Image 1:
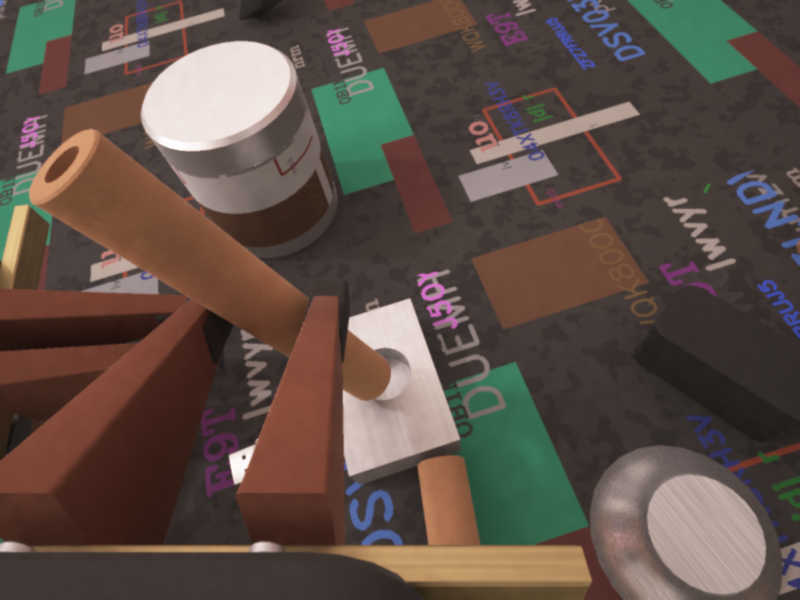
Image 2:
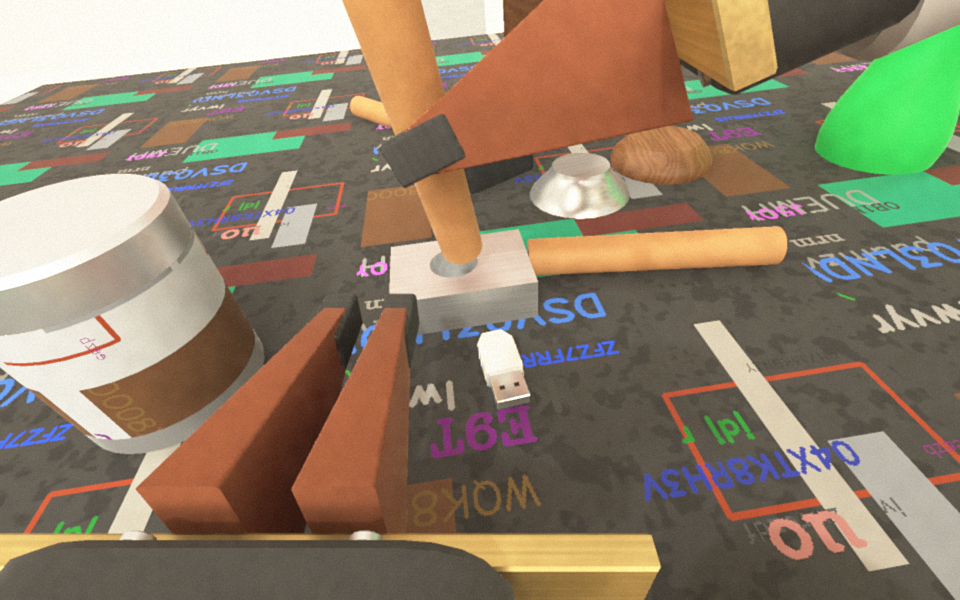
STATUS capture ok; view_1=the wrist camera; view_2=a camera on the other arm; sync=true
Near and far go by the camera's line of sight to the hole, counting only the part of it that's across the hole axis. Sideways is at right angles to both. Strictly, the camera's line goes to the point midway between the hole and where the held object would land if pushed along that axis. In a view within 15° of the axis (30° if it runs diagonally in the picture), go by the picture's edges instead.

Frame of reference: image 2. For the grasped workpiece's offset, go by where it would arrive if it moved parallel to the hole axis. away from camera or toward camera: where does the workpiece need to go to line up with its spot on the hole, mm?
away from camera, 4.7 mm
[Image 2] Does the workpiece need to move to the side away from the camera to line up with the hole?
Yes
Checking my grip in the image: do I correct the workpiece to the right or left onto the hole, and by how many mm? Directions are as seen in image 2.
Left, 4.4 mm
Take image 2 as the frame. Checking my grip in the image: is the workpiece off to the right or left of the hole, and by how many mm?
Right, 4.4 mm
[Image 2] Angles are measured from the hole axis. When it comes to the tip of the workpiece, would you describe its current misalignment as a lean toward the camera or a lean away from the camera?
Away
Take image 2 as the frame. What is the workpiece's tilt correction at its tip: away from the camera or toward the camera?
The tip needs 18° toward the camera.
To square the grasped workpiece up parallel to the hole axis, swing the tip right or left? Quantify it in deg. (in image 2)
left, 7 degrees
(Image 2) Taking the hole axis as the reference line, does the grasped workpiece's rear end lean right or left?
left
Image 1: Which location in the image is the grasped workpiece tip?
x=369, y=377
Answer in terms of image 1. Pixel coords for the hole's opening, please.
x=383, y=373
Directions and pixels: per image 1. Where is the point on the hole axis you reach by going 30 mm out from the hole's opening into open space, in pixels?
x=370, y=340
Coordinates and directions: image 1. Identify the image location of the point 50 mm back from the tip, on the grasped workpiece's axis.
x=282, y=316
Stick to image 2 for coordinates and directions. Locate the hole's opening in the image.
x=453, y=262
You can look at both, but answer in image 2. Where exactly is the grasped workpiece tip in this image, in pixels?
x=461, y=247
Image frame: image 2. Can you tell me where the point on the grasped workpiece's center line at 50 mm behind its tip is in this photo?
x=431, y=152
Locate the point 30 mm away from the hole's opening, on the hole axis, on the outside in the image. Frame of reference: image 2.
x=444, y=200
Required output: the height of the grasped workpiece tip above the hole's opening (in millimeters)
10.5 mm
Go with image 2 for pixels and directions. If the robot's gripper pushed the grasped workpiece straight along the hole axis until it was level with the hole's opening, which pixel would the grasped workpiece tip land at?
x=464, y=267
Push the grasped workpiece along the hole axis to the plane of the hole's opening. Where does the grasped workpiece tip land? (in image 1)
x=374, y=387
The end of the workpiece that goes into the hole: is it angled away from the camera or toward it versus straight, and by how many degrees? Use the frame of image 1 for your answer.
Toward the camera, 10°
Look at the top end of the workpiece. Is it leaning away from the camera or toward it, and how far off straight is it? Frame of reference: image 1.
Away from the camera, 10 degrees
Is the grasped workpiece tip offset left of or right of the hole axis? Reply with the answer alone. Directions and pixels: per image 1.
left
